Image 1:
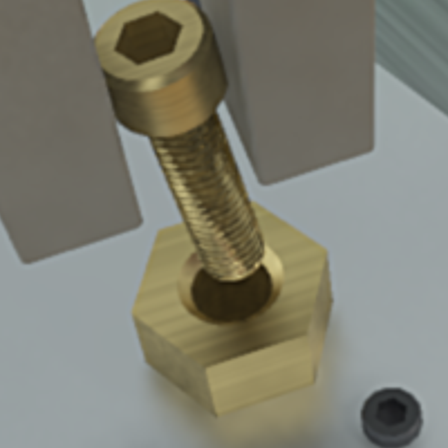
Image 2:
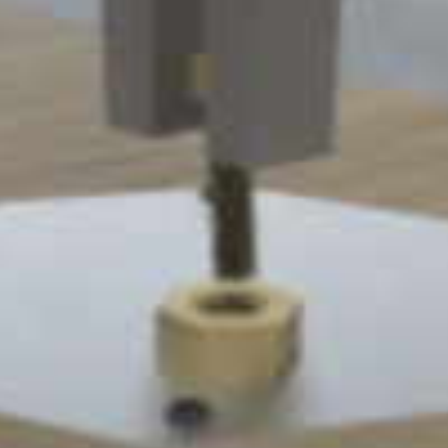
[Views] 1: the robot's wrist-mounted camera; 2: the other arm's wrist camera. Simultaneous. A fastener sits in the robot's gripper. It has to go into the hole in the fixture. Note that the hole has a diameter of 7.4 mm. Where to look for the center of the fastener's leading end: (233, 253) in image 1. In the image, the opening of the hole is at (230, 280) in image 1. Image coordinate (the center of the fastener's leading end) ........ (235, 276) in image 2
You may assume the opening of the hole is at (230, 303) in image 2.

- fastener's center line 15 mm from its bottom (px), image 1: (192, 149)
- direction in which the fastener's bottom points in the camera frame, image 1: [0.17, 0.63, 0.75]
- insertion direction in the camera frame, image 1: [0.07, 0.67, 0.74]
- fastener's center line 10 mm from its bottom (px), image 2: (231, 195)
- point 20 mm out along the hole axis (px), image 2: (234, 144)
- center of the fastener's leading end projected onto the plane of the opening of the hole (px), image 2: (234, 304)
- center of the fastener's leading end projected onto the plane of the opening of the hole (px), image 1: (238, 277)

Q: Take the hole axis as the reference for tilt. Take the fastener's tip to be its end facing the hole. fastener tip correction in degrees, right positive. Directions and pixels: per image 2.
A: -4

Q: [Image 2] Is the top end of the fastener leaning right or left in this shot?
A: Left.

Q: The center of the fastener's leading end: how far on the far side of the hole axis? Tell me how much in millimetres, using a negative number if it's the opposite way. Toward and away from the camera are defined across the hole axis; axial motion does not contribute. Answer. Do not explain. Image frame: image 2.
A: -0.6

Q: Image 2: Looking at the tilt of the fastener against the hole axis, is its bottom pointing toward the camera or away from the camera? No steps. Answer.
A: toward

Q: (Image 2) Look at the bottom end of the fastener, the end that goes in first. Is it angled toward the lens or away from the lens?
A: toward

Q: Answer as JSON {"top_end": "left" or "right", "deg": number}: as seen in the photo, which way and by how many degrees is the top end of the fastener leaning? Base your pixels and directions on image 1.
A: {"top_end": "left", "deg": 6}

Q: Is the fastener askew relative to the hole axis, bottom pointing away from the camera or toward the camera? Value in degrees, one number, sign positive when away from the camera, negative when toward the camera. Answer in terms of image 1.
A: 1

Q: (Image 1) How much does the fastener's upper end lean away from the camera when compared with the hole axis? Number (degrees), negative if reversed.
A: -1
